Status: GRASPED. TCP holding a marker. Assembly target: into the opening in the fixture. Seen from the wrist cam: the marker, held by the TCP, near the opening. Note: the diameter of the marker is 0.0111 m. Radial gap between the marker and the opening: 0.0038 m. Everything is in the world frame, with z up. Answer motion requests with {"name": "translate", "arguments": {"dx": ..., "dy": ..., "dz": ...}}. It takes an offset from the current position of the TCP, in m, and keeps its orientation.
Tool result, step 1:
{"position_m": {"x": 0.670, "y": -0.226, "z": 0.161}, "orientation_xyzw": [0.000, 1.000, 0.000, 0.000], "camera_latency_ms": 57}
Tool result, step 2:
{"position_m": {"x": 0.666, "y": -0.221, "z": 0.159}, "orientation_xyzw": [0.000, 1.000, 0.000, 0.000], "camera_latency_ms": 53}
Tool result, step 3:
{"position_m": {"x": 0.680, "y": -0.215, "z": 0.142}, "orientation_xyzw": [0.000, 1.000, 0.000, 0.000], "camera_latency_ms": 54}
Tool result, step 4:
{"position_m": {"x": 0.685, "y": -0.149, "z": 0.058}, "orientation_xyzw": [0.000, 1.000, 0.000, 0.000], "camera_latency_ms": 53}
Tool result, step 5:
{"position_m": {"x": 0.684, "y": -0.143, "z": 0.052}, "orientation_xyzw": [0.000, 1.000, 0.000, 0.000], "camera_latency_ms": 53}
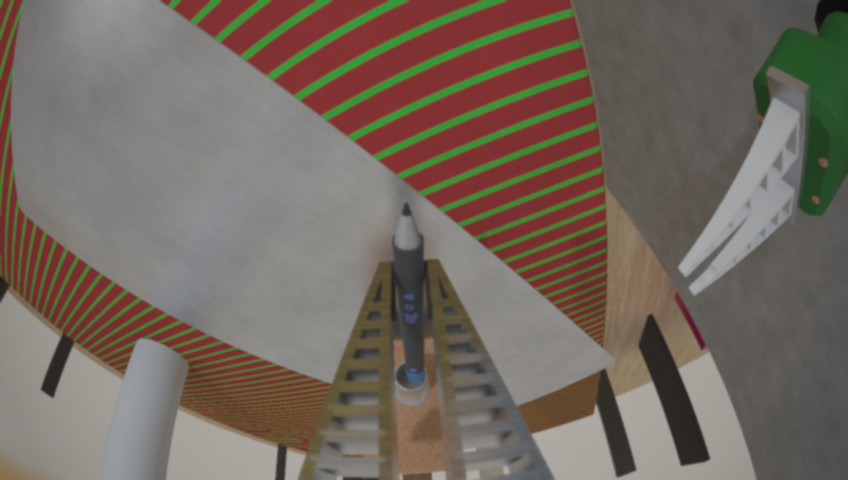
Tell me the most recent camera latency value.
53 ms
